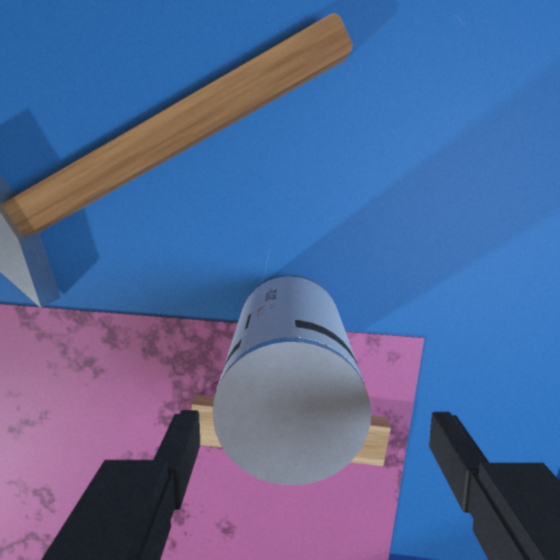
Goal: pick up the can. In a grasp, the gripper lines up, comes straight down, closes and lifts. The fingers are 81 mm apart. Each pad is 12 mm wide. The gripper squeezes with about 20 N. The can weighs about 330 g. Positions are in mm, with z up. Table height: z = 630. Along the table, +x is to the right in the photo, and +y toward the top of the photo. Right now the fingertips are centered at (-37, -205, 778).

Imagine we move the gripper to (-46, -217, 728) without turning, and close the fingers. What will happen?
It's held firmly, and lifts cleanly.
